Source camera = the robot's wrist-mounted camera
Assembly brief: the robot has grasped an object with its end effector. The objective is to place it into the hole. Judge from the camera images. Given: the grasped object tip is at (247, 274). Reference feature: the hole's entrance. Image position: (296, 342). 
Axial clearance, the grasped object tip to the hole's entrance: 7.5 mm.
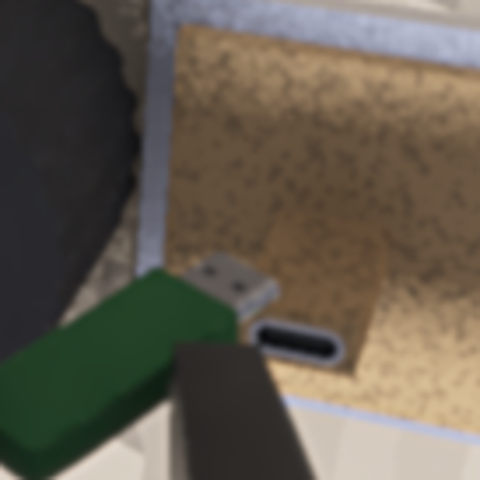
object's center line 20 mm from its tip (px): (100, 373)
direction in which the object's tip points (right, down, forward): [0.72, -0.44, 0.53]
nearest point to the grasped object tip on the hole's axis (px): (281, 383)
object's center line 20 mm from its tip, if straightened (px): (195, 391)
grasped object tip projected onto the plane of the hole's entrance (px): (264, 236)
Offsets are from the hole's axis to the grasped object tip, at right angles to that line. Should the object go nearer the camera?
No
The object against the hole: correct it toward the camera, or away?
away
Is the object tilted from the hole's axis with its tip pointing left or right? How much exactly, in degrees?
25.5° right
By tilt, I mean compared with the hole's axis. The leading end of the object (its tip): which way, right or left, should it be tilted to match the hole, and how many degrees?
Left, 25.5°
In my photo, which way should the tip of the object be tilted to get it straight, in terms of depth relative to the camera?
Away from the camera
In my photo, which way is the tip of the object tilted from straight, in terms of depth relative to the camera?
Toward the camera
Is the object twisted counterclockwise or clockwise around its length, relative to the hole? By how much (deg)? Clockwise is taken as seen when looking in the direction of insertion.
0.8° counterclockwise
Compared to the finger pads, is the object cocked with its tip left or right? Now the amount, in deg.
45.1° right
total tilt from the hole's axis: 28.5°
